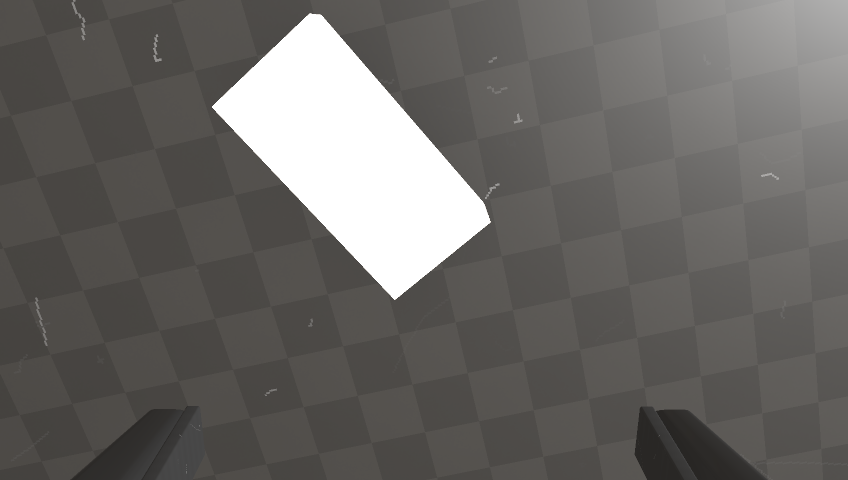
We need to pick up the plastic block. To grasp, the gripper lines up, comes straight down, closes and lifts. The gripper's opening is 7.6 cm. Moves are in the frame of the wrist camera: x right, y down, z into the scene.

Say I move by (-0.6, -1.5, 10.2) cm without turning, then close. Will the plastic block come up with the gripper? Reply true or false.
false

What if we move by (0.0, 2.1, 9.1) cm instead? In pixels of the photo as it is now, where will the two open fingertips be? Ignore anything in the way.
(299, 415) and (544, 415)

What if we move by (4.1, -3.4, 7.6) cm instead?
(433, 236) and (697, 236)
